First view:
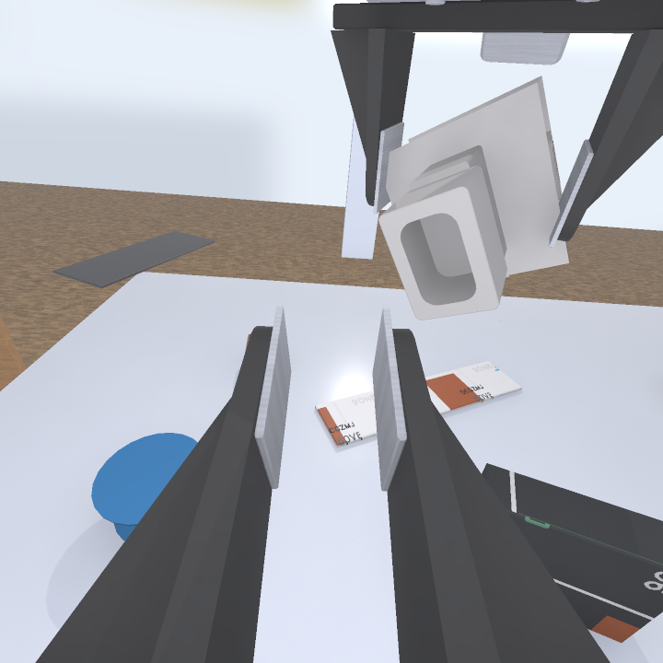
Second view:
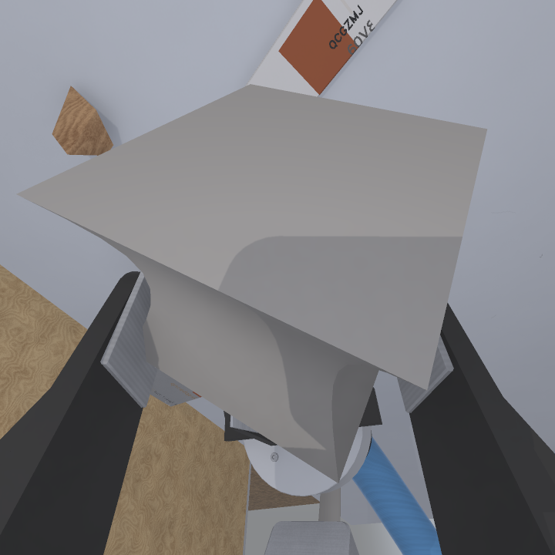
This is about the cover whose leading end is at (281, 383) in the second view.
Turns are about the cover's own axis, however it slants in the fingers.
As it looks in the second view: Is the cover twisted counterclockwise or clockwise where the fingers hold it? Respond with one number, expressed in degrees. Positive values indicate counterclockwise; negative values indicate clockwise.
-29
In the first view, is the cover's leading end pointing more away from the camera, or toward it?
Toward
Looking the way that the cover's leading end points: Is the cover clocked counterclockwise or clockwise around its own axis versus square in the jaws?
Clockwise
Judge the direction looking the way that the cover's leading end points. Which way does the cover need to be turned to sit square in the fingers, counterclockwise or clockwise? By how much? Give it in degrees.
29° counterclockwise
